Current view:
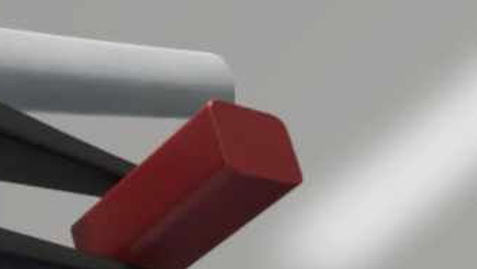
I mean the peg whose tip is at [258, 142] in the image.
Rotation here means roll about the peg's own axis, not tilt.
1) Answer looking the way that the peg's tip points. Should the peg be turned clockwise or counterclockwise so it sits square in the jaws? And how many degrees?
counterclockwise, 27 degrees
